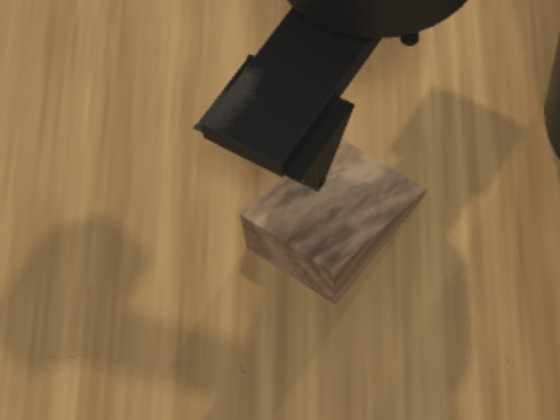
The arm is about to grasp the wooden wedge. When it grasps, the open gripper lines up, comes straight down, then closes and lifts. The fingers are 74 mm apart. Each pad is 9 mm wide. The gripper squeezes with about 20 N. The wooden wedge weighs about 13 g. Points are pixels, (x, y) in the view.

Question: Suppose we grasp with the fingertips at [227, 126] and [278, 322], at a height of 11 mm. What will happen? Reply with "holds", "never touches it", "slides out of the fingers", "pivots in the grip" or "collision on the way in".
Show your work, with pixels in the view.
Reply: Way in: clear.
The fingers overlap it by 10 mm from their tips.
They meet a corner or a slope.
That's too steep for friction to hold.
Answer: slides out of the fingers
